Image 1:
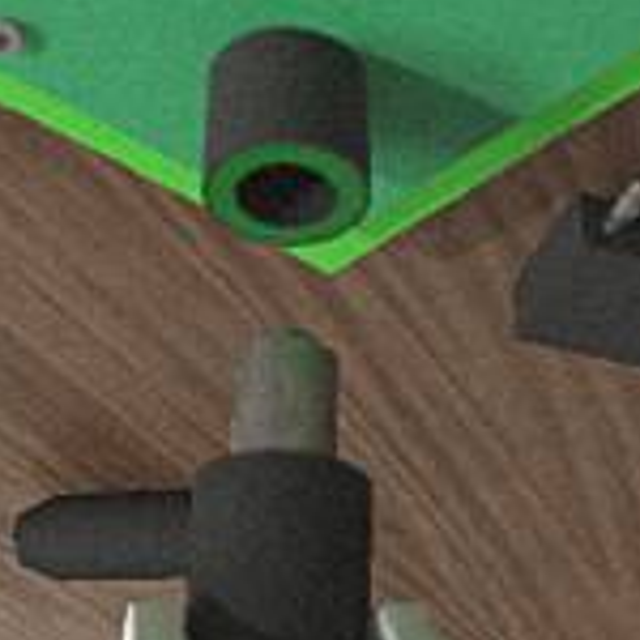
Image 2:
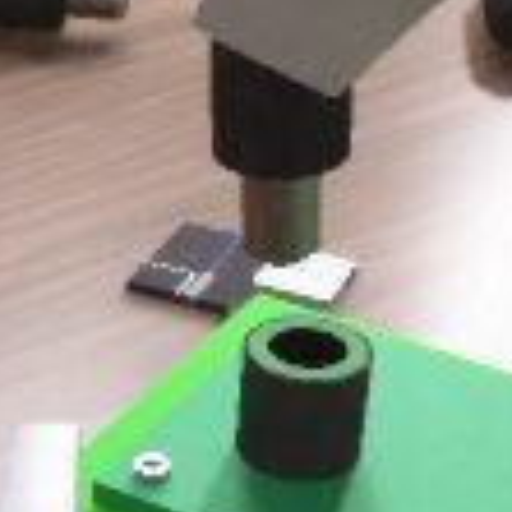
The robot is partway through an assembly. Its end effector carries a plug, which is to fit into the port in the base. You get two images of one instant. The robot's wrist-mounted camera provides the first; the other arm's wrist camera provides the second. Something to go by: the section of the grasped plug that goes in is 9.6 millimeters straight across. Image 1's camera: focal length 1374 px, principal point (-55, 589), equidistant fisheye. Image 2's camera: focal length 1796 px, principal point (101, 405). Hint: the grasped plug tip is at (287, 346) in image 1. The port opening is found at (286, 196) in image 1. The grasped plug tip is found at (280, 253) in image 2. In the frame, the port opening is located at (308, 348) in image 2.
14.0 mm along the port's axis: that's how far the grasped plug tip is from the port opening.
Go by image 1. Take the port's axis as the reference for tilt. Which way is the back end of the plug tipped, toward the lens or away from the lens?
Away from the lens

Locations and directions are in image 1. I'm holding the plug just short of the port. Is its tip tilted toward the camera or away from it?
Toward the camera.

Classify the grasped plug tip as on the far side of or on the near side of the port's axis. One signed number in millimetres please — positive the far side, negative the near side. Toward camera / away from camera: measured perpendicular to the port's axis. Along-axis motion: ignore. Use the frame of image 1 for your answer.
4.8
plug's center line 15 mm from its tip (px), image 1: (283, 495)
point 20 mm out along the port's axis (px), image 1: (281, 373)
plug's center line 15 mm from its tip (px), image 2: (281, 140)
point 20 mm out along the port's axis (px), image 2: (322, 205)
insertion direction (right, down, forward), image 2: [-0.03, 0.84, 0.54]
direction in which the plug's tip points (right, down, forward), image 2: [0.05, 0.83, 0.56]
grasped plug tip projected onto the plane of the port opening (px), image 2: (272, 352)
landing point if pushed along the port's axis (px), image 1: (291, 226)

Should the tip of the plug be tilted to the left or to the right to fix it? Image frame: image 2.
The tip should be tilted to the left.

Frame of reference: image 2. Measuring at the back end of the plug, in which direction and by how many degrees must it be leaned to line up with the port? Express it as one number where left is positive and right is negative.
-4°
